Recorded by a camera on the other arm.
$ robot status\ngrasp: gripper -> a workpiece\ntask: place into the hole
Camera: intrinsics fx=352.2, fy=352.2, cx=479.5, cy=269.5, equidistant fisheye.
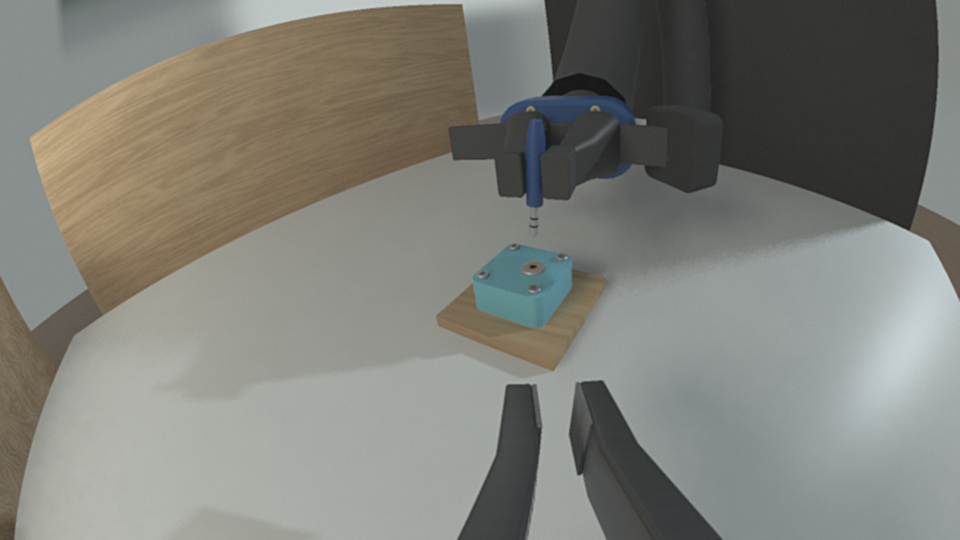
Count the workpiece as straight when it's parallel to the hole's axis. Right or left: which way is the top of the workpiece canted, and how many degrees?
Right, 5 degrees

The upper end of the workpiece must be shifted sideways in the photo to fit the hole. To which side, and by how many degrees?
Left, 5°

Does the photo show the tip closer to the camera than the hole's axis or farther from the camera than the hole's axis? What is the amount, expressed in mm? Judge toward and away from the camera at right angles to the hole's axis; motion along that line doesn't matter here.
Closer, 25.3 mm

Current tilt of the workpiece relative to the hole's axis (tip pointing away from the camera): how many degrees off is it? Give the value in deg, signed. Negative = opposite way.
2

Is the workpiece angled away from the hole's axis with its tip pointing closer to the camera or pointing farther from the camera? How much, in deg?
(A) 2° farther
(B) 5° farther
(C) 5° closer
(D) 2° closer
A

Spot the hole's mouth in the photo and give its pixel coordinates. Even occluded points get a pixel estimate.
[533, 266]

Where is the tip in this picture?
[533, 235]

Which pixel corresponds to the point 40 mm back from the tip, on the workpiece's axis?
[535, 140]

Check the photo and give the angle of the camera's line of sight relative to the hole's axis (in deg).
58°

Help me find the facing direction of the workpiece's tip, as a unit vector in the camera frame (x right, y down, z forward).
[0.05, 0.82, 0.57]

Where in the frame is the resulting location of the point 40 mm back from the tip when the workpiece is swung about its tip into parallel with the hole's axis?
[526, 139]

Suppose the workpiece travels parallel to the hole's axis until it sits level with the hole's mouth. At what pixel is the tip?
[536, 296]
